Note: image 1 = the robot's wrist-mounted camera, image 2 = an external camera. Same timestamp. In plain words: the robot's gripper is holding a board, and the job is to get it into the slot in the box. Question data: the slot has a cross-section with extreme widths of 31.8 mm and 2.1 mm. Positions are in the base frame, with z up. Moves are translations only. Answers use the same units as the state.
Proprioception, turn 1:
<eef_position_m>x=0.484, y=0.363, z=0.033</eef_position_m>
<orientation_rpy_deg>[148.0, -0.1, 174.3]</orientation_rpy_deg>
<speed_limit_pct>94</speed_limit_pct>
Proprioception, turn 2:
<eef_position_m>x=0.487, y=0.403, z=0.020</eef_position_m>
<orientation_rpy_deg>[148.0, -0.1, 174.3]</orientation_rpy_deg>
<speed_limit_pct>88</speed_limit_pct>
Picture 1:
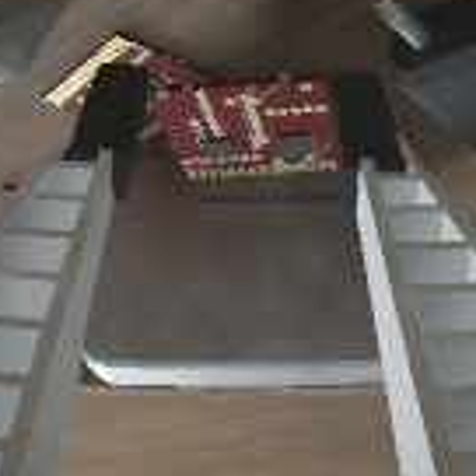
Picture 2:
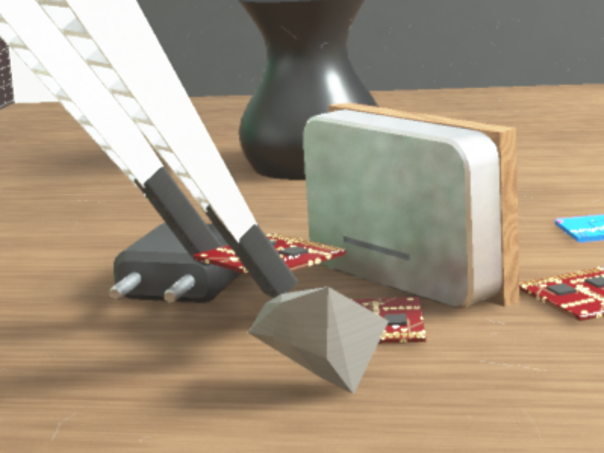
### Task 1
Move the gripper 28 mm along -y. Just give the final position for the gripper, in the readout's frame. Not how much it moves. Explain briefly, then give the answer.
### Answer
Now at x=0.487, y=0.403, z=0.020
Move by x=0.000, y=-0.028, z=0.000
x: 0.487 + 0.000 = 0.487
y: 0.403 - 0.028 = 0.375
z: 0.020 + 0.000 = 0.020
Answer: x=0.487, y=0.375, z=0.020
